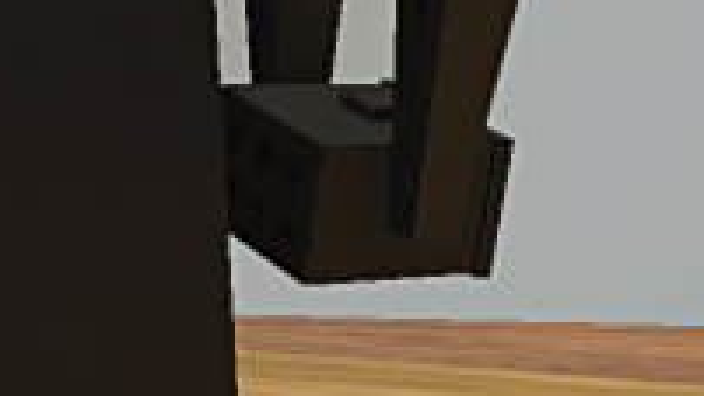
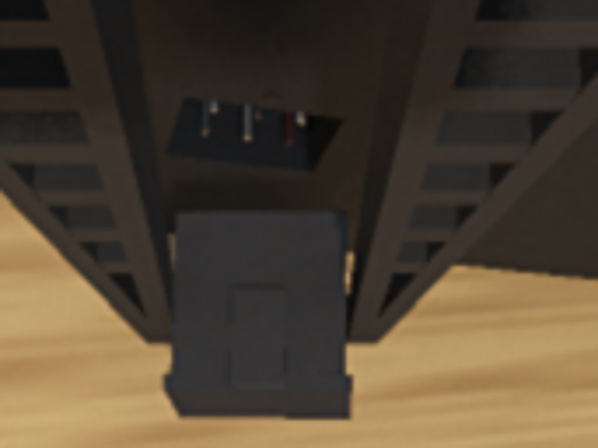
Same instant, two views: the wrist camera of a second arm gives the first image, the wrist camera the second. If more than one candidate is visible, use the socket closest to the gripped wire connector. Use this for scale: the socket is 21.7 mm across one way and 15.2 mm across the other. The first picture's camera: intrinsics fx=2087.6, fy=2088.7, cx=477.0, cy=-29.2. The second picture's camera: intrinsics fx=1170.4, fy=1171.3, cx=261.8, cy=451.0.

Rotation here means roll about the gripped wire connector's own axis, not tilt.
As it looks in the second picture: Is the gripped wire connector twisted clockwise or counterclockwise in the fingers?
Counterclockwise
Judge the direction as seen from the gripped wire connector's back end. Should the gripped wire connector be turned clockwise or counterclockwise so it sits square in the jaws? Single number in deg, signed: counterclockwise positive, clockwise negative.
-4
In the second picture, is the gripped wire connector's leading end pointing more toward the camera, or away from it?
Away
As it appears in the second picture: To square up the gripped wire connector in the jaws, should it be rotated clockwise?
Yes
